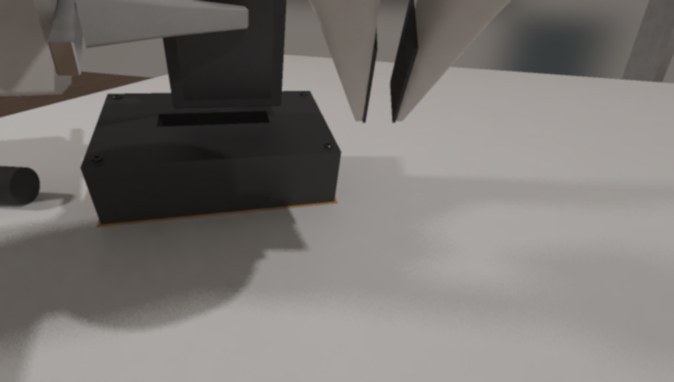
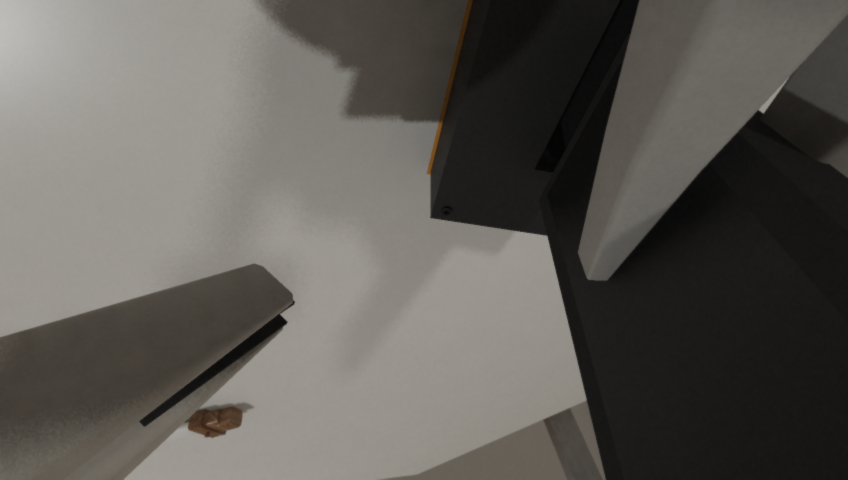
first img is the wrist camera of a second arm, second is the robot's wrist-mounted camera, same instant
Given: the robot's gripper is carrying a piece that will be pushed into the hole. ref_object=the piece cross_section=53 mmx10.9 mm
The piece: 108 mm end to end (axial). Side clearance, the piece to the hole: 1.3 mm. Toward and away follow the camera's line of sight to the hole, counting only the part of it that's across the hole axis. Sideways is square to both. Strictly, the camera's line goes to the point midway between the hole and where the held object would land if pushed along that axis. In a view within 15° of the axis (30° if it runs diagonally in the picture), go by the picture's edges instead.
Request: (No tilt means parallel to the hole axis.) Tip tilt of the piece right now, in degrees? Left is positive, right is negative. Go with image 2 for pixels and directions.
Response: -2°

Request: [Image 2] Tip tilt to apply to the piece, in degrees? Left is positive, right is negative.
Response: +2°

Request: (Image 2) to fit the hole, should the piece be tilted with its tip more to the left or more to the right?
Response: left

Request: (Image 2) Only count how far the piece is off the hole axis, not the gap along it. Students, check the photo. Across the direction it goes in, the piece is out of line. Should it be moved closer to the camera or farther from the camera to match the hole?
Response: Closer

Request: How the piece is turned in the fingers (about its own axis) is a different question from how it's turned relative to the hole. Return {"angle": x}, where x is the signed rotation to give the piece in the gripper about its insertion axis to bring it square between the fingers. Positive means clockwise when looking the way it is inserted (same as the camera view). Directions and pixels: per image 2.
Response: {"angle": -8}

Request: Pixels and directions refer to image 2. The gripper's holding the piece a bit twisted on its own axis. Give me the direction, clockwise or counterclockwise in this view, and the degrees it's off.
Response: Clockwise, 8°

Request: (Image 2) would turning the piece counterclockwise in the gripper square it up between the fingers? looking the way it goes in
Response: yes

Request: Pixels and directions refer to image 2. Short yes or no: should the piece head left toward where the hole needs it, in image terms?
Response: No
